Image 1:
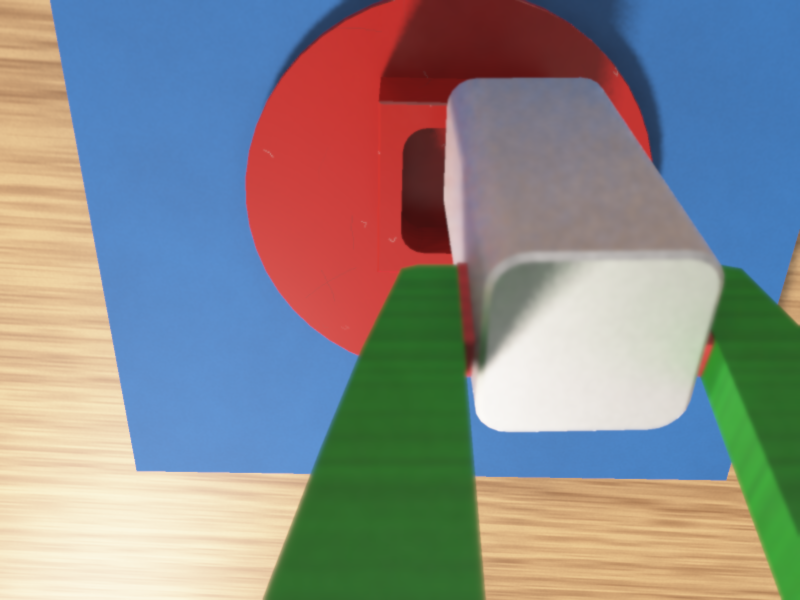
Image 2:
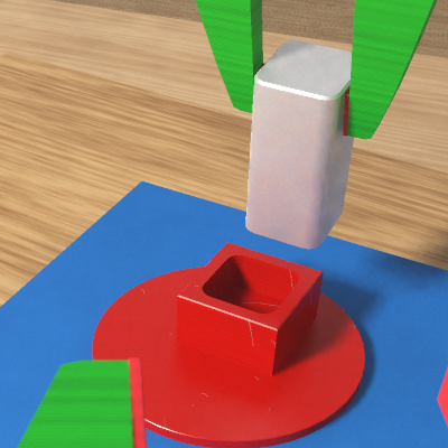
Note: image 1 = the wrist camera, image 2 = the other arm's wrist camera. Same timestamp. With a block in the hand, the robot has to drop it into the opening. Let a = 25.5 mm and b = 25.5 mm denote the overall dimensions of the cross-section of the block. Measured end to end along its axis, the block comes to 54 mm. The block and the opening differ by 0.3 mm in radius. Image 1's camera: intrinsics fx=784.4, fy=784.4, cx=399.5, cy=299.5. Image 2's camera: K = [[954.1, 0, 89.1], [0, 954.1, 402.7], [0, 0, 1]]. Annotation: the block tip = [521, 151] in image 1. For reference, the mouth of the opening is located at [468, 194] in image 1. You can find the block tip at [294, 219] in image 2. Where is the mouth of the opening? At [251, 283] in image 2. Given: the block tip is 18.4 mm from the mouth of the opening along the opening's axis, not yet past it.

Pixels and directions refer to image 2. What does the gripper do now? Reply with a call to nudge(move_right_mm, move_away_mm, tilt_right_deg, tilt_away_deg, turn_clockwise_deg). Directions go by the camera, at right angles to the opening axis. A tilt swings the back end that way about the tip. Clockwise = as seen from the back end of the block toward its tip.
nudge(-11.6, -11.4, 1, 6, 1)

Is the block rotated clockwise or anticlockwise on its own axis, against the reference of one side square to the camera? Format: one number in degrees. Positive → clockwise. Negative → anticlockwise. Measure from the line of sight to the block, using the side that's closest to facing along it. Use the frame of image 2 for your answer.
+20
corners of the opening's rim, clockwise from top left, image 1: [403, 127], [541, 130], [527, 255], [400, 252]
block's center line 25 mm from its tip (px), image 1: [548, 225]
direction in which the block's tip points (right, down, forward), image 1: [-0.03, -0.57, 0.82]
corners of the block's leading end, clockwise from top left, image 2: [275, 188], [343, 208], [314, 252], [243, 230]
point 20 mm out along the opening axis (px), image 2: [255, 231]
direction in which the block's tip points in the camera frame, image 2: [0.08, 0.65, 0.76]
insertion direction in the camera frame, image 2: [0.04, 0.72, 0.69]
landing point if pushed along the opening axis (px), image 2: [288, 266]
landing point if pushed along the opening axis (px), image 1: [507, 120]
